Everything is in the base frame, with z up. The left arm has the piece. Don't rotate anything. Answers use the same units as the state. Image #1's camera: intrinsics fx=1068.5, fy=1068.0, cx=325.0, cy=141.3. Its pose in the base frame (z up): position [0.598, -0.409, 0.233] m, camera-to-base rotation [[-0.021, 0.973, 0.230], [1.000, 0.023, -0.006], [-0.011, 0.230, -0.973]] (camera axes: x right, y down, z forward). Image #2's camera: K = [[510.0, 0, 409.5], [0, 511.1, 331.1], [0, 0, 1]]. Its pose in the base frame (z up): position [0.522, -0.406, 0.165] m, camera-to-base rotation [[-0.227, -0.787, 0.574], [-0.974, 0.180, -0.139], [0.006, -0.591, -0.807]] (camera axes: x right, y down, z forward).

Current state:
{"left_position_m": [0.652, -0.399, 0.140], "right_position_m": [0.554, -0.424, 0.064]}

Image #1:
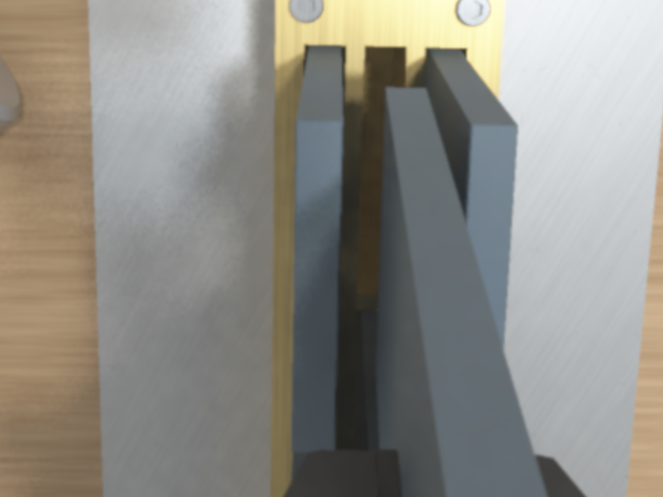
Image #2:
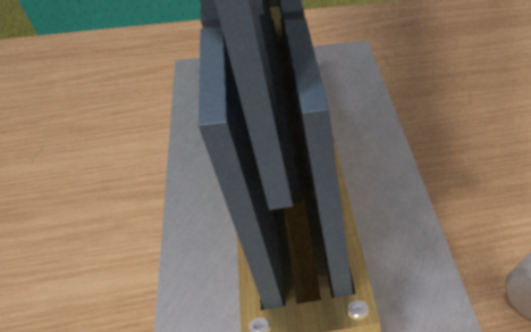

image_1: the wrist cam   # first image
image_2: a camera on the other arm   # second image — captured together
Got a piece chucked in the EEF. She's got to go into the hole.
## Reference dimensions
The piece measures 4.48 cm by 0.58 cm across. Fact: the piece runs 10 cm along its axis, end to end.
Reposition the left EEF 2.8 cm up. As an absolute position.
[0.652, -0.399, 0.168]

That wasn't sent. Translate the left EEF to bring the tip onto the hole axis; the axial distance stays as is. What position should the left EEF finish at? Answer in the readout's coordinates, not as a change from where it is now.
[0.652, -0.400, 0.140]
